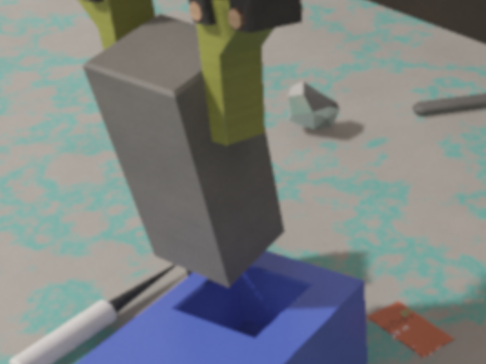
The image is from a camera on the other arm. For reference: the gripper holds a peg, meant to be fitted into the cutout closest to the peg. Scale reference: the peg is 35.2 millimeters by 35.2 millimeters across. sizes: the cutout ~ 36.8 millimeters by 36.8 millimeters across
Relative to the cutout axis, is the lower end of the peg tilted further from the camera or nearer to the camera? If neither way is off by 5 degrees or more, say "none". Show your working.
If it were straight, the peg would be seen about 59° from end-on
It's seen about 51° from end-on
Its top leans 59 - 51 = 8° nearer to the camera, so its lower end points further from the camera
=> Further

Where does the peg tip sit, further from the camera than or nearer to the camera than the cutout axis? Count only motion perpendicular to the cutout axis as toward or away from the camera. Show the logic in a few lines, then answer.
Lower end at [221, 245], cutout at [243, 296]
Gap along the axis ≈ 14.9 mm
Pushed straight in, it lands at [227, 278]
Its miss has a component of 19.6 px further from the camera
Scale that way ≈ 1.45 px/mm
Offset = 19.6 / 1.45 = 13.5 mm
=> Further

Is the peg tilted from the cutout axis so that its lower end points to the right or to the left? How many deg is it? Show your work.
Lower end at [221, 245]
50 mm back along its center line: [187, 126]
If it were straight, that would be at [195, 114]
The difference has a component of 9.4 px to the left
At about 3.1 px/mm, that's 9.4 / 3.1 = 3.0 mm
Its top leans asin(3.0 / 50) = 3° that way, so its lower end points to the right
=> Right, 3 degrees

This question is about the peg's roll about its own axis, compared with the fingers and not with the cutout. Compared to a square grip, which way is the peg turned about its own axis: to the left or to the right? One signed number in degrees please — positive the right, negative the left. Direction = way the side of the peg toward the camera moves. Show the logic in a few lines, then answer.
Across its lower end, its midline runs from [193, 271] to [247, 221]
Square in the fingers, that would run from [190, 270] to [250, 222]
So it's rolled about 6° to the right
=> 6
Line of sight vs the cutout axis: 55 degrees
